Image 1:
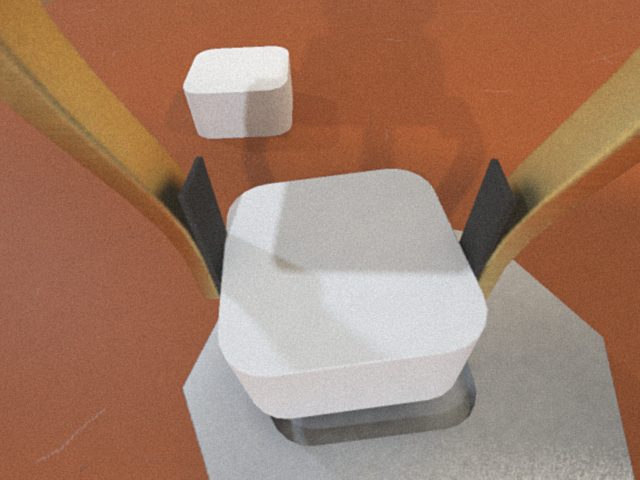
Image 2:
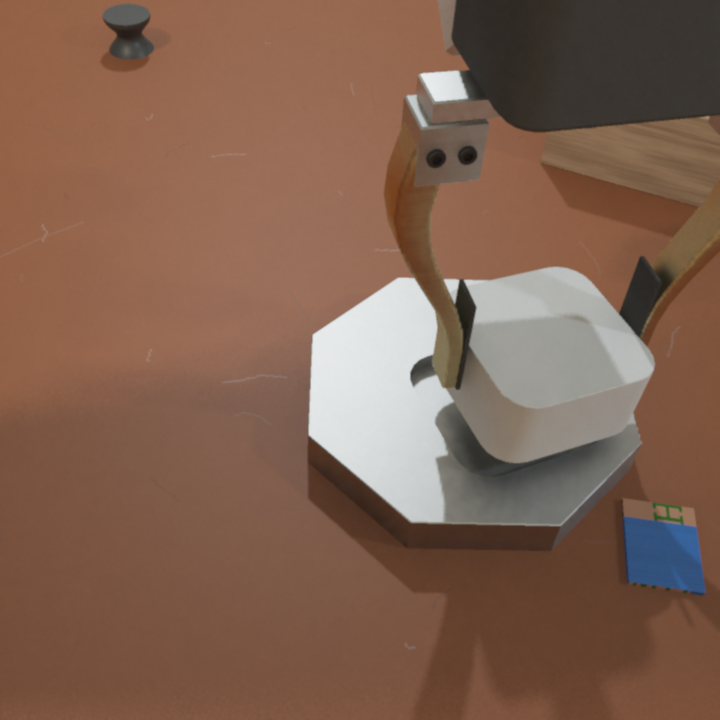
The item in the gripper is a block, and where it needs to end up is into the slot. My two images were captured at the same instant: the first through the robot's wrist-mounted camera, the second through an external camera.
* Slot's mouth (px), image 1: (361, 334)
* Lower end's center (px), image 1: (343, 309)
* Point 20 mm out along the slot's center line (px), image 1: (365, 298)
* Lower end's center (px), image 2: (528, 387)
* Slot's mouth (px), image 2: (505, 399)
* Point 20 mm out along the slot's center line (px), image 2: (515, 360)
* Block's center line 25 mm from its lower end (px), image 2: (545, 336)
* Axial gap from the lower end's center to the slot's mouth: 0.86 cm
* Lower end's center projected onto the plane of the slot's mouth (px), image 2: (523, 403)
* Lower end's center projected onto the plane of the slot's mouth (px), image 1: (342, 323)
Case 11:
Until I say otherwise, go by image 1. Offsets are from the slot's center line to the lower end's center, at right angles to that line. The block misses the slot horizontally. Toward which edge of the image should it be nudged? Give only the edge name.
right
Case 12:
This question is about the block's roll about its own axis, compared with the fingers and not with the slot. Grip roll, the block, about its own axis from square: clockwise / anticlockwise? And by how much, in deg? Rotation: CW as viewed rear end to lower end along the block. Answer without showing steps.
Anticlockwise, 9 degrees
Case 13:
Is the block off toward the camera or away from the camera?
away from the camera
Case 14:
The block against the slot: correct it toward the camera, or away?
toward the camera
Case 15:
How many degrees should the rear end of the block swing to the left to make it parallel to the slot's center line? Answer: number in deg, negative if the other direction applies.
-3
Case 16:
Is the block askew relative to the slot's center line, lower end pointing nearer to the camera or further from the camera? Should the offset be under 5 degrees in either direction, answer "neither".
neither
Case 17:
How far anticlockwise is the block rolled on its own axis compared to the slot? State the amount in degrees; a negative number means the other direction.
0
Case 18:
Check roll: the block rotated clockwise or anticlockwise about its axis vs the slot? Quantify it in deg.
0 degrees
